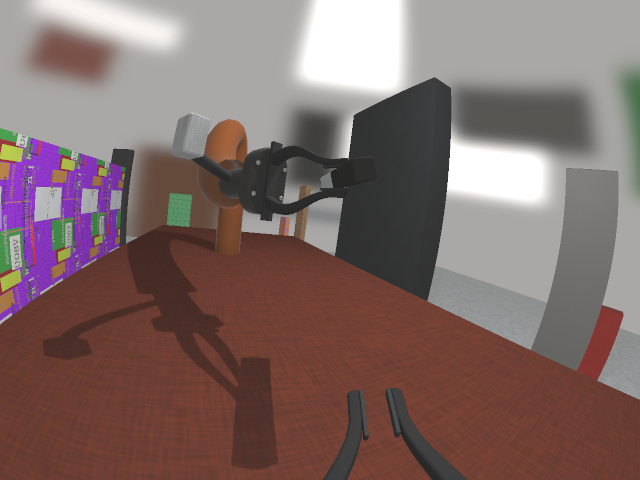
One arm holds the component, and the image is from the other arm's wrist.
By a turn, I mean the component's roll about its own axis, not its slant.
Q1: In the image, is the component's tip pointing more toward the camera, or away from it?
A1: toward
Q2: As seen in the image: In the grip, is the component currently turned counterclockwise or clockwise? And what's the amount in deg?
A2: counterclockwise, 18°
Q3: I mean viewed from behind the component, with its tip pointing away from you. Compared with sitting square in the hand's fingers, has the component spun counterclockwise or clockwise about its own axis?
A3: clockwise
